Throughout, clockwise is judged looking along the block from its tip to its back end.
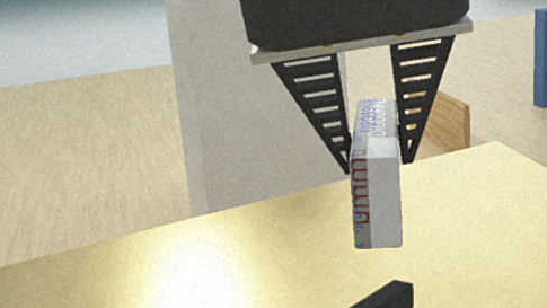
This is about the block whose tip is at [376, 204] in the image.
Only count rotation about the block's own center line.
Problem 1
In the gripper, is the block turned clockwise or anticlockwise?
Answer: Clockwise
